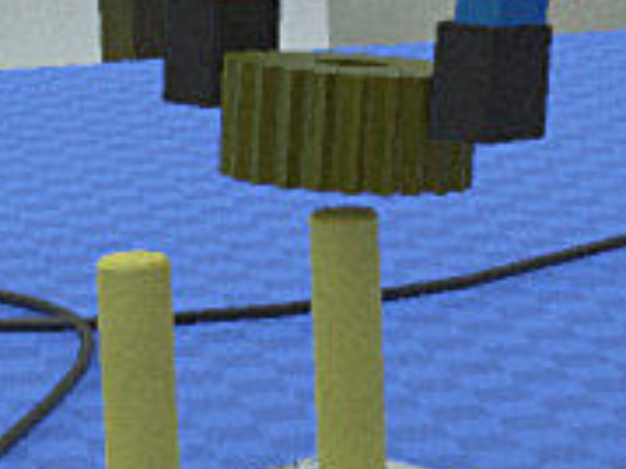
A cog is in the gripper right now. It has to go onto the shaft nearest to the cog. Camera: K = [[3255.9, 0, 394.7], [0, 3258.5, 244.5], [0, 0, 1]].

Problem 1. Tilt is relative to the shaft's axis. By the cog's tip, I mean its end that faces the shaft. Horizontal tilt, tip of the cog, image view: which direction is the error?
Left
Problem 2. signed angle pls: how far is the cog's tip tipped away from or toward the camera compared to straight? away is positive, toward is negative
-4°
